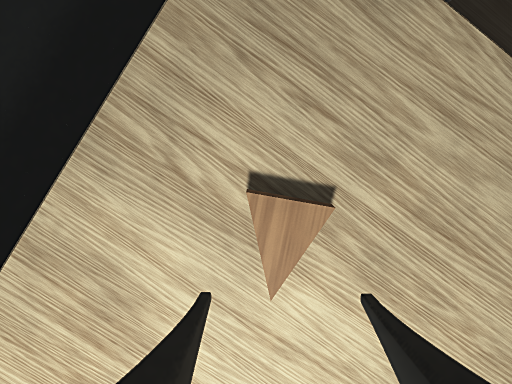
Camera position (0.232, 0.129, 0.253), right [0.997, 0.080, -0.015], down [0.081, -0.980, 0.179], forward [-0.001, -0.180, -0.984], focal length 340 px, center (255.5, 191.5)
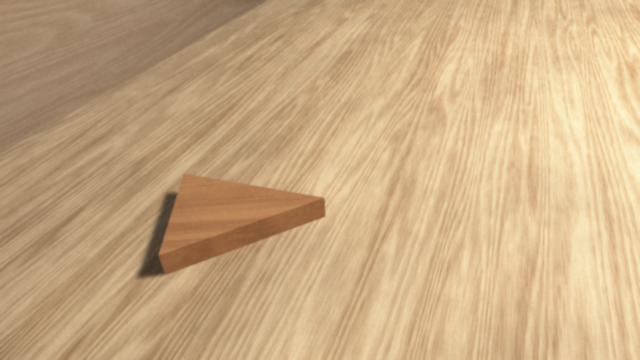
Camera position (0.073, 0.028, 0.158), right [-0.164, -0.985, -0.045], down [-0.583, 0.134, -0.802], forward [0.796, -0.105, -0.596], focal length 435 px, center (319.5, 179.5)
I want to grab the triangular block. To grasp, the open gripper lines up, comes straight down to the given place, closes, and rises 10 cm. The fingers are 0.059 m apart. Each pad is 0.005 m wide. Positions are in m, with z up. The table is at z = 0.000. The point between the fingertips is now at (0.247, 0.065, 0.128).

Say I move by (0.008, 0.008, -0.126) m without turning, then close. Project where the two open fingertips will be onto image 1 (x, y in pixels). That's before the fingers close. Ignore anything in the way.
(246, 207) and (324, 207)

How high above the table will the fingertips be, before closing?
0.002 m

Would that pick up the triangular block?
No

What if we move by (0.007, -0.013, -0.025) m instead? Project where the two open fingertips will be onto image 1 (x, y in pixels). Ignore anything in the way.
(232, 297) and (357, 299)

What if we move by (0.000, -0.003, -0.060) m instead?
(226, 250) and (329, 251)

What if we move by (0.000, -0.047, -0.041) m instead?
(217, 340) and (327, 341)

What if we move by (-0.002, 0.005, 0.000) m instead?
(208, 283) and (358, 284)

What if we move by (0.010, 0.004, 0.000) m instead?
(236, 288) and (387, 290)

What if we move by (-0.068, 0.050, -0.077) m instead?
(120, 147) and (219, 147)

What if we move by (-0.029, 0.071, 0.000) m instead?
(142, 107) and (306, 107)

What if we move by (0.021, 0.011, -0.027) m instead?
(264, 250) and (390, 251)
